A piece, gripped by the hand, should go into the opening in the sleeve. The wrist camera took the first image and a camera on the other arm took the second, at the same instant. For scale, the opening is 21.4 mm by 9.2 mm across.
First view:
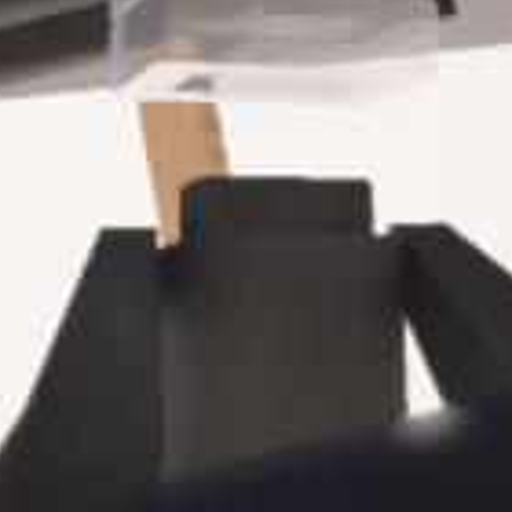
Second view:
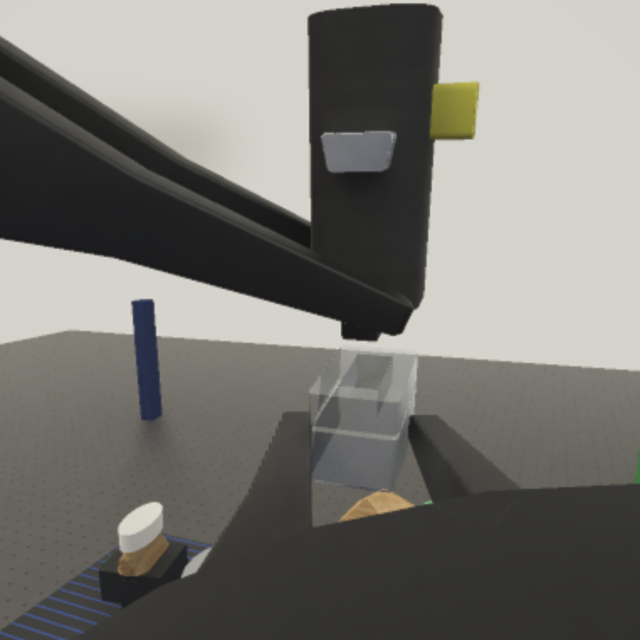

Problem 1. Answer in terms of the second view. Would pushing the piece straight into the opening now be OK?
Yes. It's lined up and straight, so guide it straight in.
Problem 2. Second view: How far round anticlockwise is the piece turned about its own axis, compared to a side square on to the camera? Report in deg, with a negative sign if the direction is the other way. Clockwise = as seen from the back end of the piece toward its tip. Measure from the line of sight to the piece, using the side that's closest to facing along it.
-11
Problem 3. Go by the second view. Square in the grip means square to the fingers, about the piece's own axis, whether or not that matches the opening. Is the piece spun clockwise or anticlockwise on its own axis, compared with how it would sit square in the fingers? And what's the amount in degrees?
clockwise, 16°
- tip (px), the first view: (274, 180)
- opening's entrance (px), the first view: (270, 86)
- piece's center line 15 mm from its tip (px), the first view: (279, 313)
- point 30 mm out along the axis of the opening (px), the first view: (278, 351)
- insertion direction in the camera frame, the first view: [-0.02, -1.00, 0.10]
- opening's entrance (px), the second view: (367, 370)
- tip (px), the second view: (368, 327)
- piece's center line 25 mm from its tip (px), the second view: (371, 217)
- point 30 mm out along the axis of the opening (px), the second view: (370, 244)
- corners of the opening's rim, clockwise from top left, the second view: (358, 353), (393, 356), (377, 389), (338, 385)
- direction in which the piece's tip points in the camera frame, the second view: [0.03, 0.90, 0.42]
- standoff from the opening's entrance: 11 mm
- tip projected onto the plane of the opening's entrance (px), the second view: (367, 370)
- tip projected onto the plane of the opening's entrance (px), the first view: (271, 86)
